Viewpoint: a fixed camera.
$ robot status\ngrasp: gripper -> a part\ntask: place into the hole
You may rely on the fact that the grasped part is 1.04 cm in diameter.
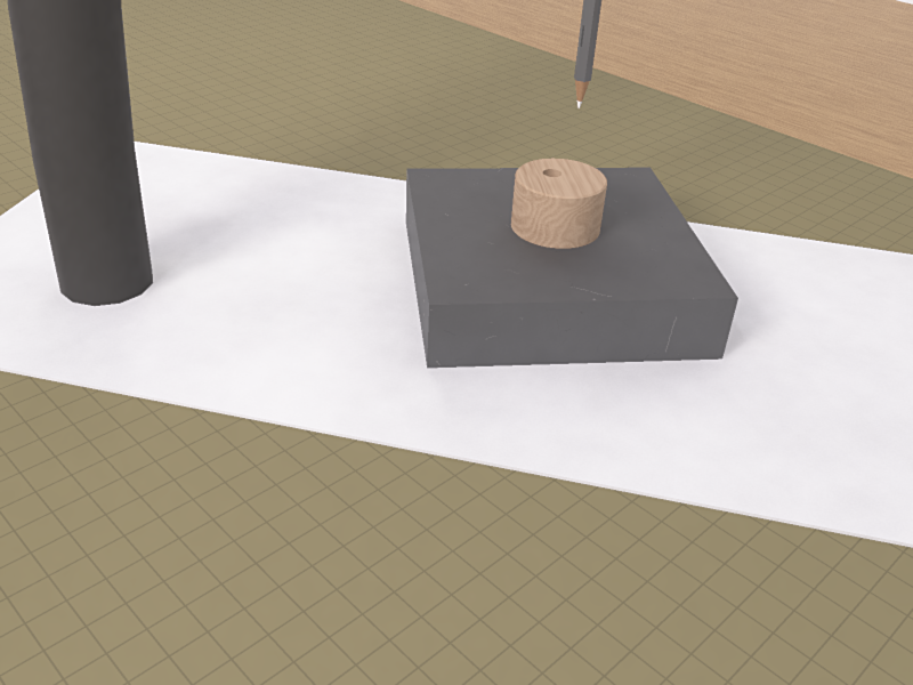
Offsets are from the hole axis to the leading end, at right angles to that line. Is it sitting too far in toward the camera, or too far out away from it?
Too far out away from it
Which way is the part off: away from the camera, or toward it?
away
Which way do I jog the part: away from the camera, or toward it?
toward
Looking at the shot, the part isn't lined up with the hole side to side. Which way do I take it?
Left
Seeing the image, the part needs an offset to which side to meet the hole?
The left
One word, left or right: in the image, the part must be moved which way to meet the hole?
left
